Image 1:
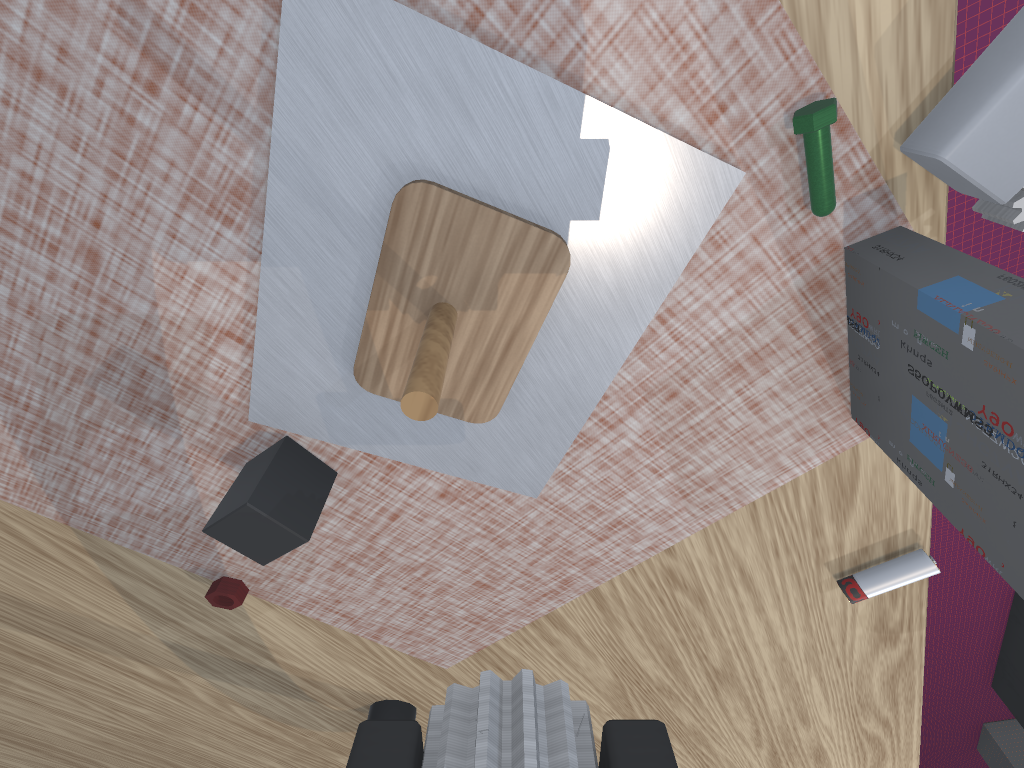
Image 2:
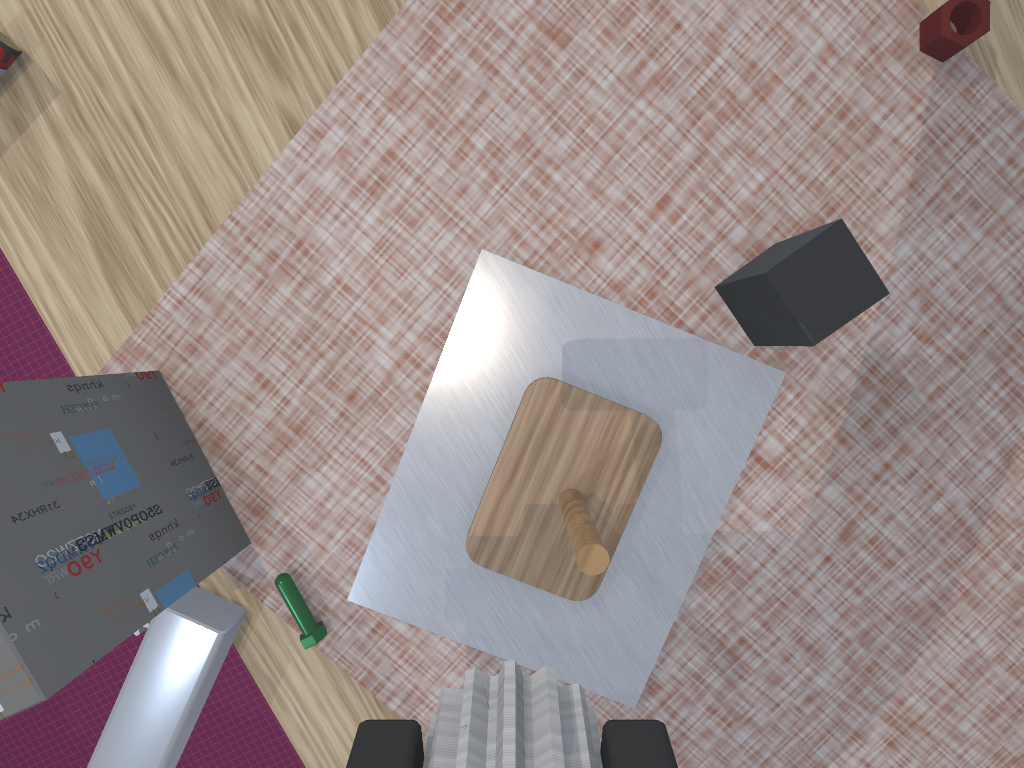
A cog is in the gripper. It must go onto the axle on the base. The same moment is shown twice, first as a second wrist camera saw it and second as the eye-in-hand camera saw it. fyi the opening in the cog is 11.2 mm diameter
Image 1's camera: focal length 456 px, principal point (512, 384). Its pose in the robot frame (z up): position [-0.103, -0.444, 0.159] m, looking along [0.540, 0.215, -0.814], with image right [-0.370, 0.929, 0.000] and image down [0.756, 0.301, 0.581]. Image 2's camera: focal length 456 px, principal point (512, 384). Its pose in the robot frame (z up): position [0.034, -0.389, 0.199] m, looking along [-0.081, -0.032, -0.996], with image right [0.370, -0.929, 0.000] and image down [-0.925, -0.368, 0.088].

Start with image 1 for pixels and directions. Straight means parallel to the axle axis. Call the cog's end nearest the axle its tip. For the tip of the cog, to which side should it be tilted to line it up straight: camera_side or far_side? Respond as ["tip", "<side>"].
["tip", "camera_side"]
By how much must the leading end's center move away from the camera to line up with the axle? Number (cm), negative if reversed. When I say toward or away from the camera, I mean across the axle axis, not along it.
-0.41
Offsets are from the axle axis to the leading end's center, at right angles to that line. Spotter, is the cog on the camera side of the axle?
No
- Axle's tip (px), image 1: (419, 406)
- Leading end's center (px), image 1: (510, 725)
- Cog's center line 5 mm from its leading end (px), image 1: (510, 760)
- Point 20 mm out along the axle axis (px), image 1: (405, 457)
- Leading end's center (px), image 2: (513, 722)
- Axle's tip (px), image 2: (592, 559)
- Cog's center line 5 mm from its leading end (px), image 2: (513, 756)
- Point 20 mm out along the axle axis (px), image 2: (605, 593)
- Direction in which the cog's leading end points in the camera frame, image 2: [0.00, -0.32, 0.95]
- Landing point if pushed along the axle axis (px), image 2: (512, 534)
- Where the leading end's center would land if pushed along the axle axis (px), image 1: (511, 428)
